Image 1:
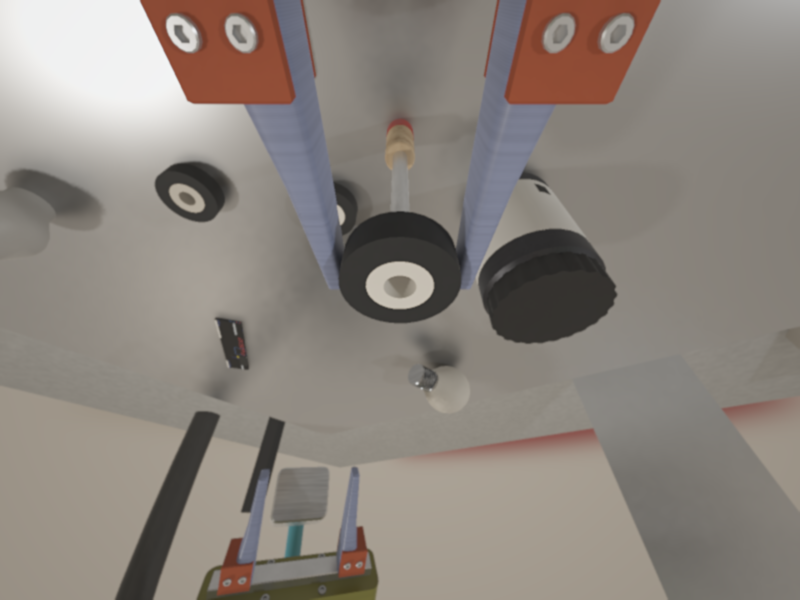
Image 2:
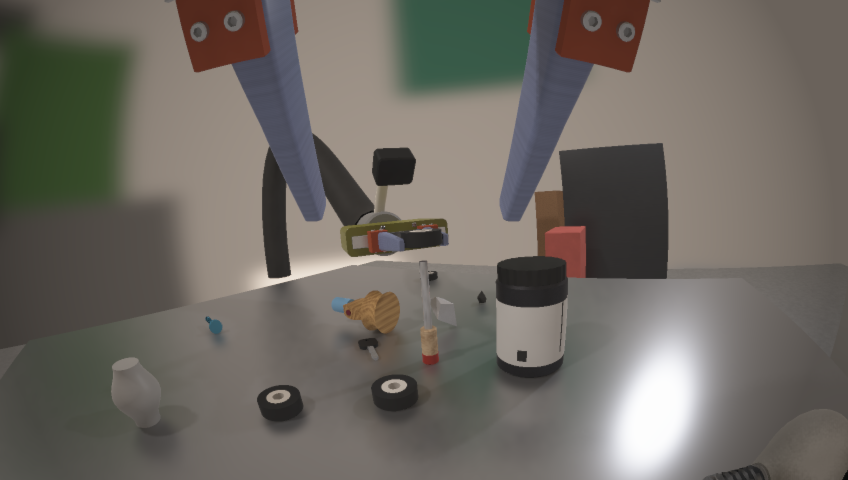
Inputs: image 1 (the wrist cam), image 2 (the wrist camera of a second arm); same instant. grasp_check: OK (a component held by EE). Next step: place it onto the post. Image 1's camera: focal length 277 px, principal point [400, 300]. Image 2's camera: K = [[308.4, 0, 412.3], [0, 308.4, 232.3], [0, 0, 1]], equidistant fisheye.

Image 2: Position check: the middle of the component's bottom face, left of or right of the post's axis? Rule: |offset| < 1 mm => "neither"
neither
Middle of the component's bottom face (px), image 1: [399, 259]
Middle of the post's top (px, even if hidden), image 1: [400, 232]
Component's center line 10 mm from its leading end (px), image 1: [399, 282]
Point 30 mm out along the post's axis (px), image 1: [400, 297]
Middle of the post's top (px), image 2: [423, 261]
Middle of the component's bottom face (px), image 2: [421, 245]
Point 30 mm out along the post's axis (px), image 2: [420, 225]
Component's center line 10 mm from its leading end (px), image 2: [420, 233]
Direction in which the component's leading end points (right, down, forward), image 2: [0.08, 0.99, 0.09]
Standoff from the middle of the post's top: 13.8 mm
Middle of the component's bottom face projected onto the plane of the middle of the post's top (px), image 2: [423, 261]
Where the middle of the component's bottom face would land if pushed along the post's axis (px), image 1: [399, 232]
